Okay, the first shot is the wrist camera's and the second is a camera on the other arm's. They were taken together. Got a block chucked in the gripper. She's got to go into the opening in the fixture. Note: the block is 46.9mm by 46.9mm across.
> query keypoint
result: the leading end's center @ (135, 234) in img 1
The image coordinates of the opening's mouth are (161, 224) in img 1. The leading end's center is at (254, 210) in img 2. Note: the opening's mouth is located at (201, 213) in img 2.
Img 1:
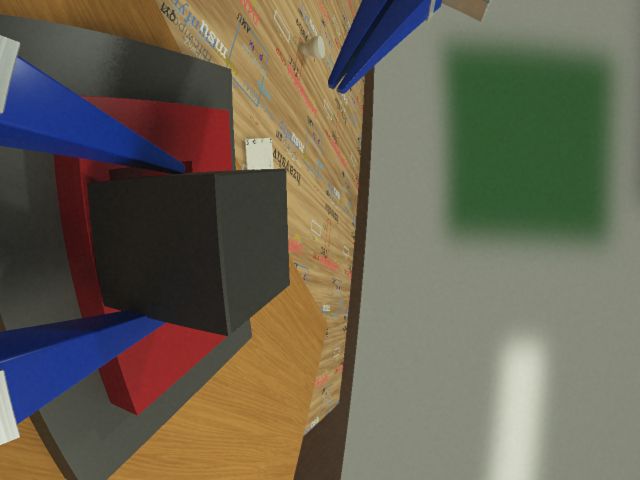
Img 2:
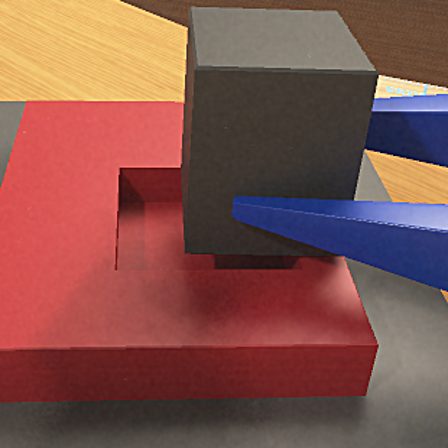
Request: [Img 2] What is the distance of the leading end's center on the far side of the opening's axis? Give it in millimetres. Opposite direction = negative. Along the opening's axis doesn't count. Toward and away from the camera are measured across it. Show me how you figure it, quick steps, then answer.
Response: Img 2: leading end at (254, 210), opening at (201, 213)
Img 1: leading end at (135, 234), opening at (161, 224)
Let g be the gap along the axis, d the offset away from img 2's camera, and s the offset to the right in img 2
s ≈ 16.8 mm
In img 2 it looks 2.0 mm out along the axis: 0.81 g + 0.59 d - 0.03 s = 2.0
In img 1 it looks 4.3 mm across the axis (down is positive): 1.0 d + 0.05 s = 4.3
Solving: g = 0.6 mm, d = 3.5 mm
So: 3.5
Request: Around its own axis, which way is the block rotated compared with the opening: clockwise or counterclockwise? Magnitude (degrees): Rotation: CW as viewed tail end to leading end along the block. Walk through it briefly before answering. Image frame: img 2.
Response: Across its leading end, its midline runs from (184, 209) to (323, 212)
Matched to the opening, that would run from (184, 210) to (323, 210)
So it's rolled about 2° clockwise
So: 2° clockwise
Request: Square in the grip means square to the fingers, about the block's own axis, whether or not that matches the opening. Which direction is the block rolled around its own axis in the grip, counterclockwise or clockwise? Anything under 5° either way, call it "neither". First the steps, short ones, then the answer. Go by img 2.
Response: Across its leading end, its midline runs from (184, 209) to (323, 212)
Square in the fingers, that would run from (185, 201) to (325, 220)
So it's rolled about 12° counterclockwise
So: counterclockwise
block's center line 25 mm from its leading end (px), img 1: (179, 236)
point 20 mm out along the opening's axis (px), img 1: (194, 224)
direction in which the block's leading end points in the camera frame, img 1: [-0.95, -0.05, 0.31]
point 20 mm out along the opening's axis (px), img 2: (205, 160)
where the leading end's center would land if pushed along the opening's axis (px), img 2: (254, 212)
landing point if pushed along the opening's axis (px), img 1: (134, 234)
